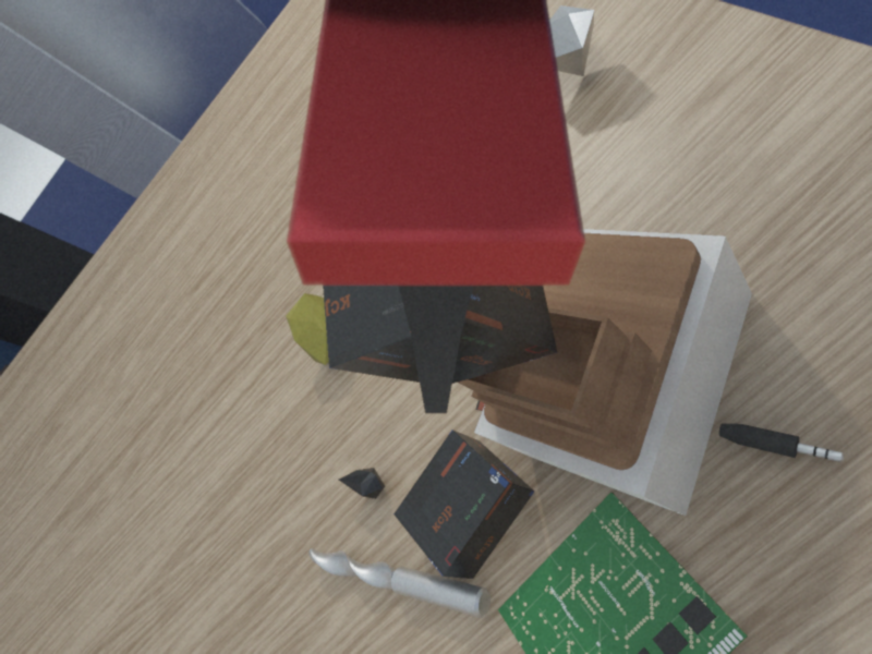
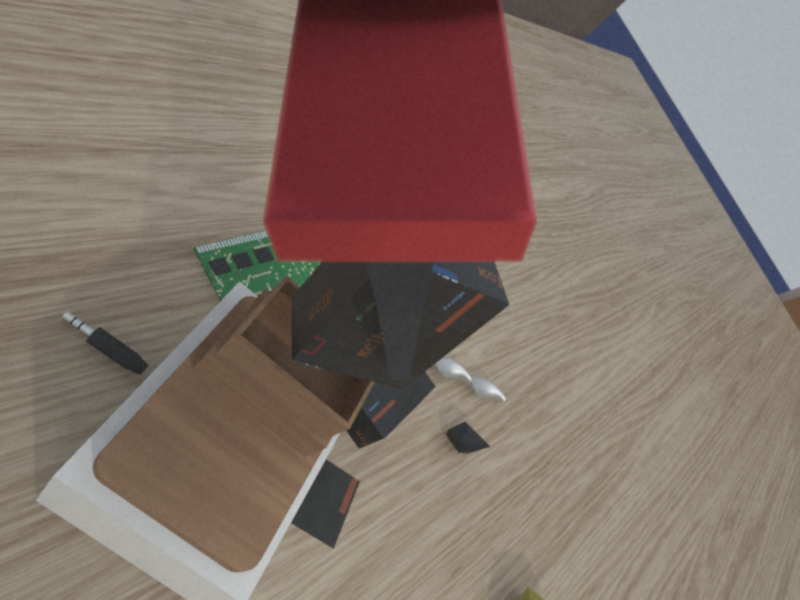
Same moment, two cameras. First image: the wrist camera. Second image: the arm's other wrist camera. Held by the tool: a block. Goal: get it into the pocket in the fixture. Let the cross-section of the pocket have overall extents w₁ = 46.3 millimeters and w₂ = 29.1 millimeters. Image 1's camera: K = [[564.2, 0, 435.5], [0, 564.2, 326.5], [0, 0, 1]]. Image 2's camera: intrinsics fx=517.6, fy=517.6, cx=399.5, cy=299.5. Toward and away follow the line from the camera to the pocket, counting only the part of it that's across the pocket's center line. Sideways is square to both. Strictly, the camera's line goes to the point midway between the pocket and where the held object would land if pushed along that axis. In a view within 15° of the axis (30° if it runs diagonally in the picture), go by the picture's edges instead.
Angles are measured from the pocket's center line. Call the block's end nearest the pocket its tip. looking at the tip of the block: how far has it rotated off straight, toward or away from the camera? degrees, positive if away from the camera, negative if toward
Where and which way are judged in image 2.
-9°

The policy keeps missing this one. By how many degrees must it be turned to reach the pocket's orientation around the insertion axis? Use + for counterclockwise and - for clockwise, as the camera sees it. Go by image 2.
-28°

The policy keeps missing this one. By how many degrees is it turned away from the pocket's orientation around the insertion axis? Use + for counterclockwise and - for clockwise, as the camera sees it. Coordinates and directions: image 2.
28°

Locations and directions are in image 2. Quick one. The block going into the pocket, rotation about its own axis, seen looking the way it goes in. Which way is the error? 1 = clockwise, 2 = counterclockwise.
2

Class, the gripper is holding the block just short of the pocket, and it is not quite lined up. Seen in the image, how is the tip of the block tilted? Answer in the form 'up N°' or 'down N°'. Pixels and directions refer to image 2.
down 7°

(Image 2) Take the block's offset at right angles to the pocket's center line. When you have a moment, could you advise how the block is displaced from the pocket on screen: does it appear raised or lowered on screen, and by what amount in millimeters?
Lowered, 4.7 mm

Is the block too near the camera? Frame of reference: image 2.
No

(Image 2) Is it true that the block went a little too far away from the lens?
Yes

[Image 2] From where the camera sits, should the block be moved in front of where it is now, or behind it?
in front
